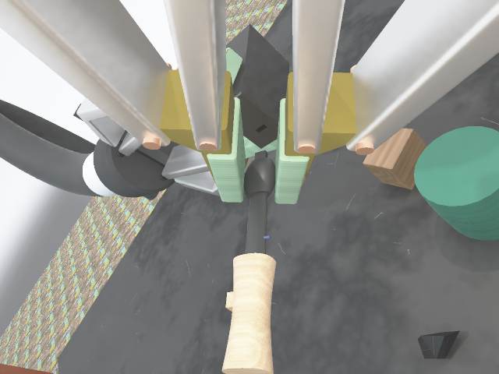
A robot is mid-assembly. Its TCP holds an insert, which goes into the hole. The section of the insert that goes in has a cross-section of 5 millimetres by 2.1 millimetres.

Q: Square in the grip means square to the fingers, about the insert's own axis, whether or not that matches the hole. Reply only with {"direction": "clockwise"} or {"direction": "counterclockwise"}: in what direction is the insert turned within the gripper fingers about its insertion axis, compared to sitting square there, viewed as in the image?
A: {"direction": "counterclockwise"}
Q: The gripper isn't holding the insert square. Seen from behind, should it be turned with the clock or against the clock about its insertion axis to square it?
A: It should be turned with the clock.
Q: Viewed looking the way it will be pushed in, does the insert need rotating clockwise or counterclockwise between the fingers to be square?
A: clockwise
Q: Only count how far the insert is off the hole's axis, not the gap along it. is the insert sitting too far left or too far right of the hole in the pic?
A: too far right
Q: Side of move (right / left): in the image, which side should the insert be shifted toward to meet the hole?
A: Left
